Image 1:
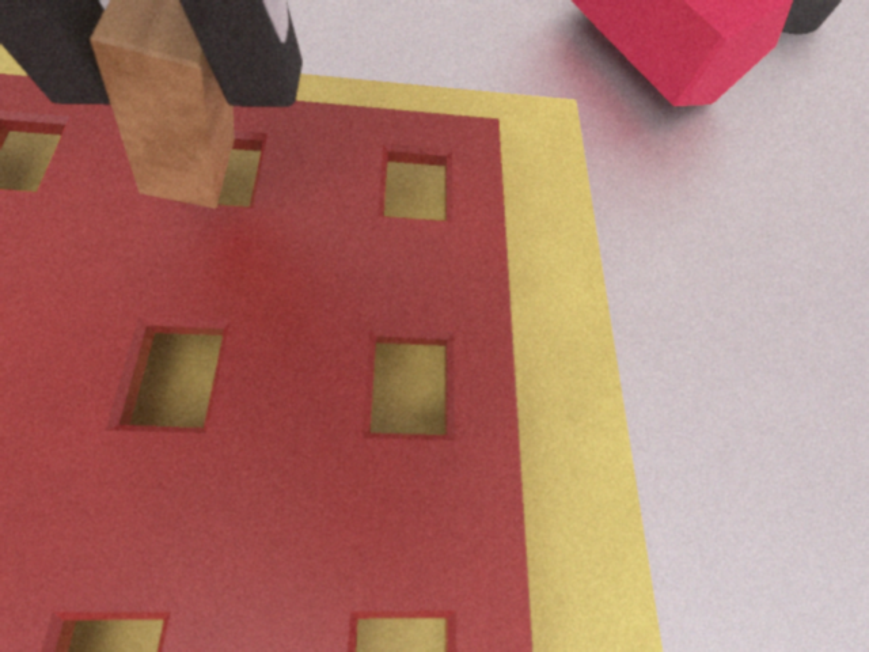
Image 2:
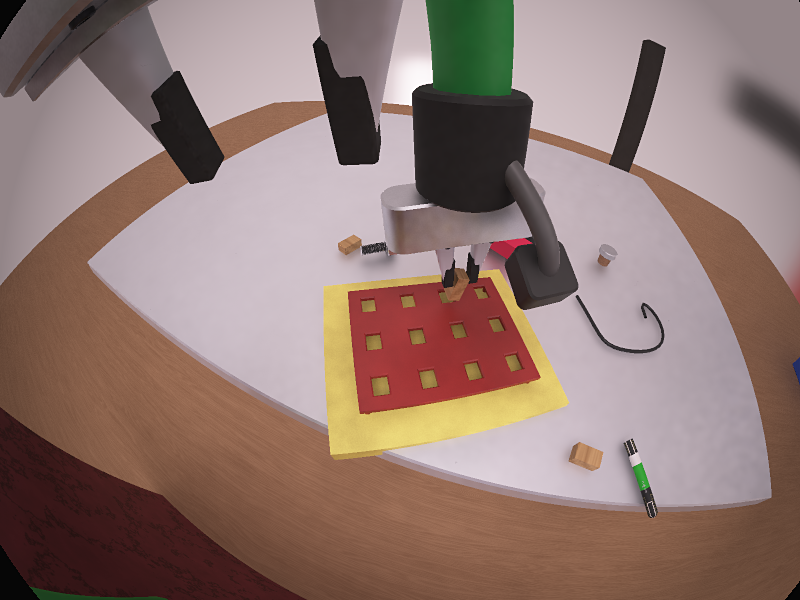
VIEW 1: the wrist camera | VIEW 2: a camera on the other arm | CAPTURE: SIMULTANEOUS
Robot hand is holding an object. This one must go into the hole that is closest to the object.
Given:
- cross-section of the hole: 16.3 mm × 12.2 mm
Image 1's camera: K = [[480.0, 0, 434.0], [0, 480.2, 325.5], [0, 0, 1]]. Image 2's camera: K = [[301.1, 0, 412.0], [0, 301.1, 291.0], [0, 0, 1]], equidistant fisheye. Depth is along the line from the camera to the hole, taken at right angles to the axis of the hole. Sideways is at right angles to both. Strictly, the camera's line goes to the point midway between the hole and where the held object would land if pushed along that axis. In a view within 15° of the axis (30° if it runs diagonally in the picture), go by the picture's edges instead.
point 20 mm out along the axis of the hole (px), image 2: (449, 280)

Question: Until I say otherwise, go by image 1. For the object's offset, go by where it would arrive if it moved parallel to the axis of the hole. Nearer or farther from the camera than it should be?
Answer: nearer

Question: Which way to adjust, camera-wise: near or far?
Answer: Far.
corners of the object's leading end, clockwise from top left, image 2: (444, 289), (453, 290), (458, 300), (448, 300)
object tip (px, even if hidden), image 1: (190, 166)
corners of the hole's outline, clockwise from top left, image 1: (198, 131), (261, 136), (247, 202), (179, 198)
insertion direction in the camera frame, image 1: [-0.10, 0.41, 0.91]
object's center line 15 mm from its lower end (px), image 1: (177, 88)
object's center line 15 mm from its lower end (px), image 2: (457, 282)
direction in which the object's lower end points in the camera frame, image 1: [-0.32, 0.41, 0.86]
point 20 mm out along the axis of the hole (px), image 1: (183, 72)

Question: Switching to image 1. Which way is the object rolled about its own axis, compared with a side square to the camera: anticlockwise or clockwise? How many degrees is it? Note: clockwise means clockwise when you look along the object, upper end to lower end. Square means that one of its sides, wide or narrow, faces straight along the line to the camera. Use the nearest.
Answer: 19° clockwise
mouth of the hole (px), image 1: (222, 166)
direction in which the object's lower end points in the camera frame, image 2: [-0.27, 0.72, 0.64]
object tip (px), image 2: (451, 295)
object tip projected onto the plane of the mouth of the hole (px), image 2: (449, 303)
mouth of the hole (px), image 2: (446, 295)
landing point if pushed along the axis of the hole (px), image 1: (212, 209)

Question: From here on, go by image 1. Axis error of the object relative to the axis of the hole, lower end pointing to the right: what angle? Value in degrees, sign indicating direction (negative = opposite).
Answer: -12

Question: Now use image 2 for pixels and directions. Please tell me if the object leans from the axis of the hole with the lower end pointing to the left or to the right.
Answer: left
